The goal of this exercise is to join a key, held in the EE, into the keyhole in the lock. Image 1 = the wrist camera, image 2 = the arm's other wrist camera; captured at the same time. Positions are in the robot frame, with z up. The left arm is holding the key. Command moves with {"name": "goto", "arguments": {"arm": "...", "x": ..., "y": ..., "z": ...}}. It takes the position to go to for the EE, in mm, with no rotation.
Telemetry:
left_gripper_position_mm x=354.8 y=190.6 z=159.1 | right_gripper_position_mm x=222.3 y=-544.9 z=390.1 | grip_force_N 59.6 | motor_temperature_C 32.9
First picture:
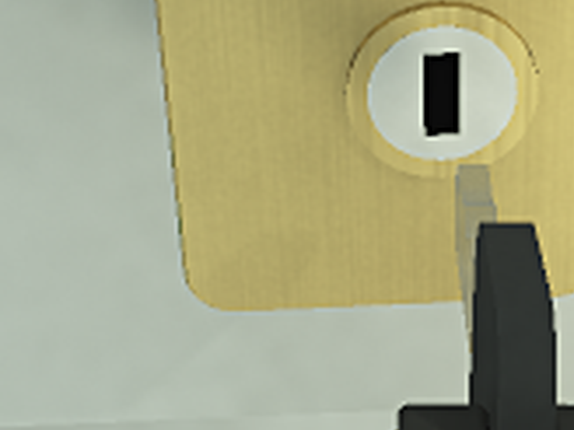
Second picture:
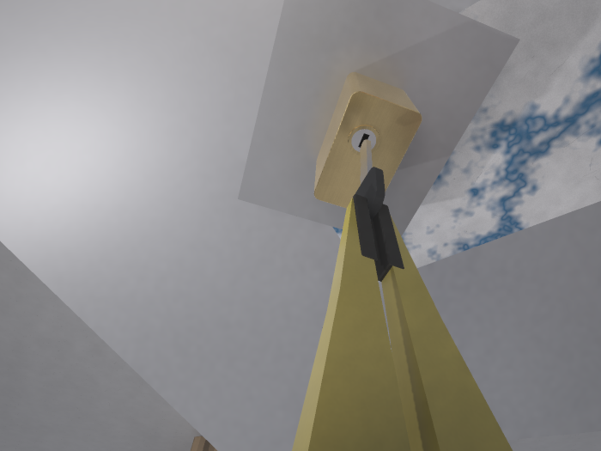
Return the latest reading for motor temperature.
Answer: 32.9 C
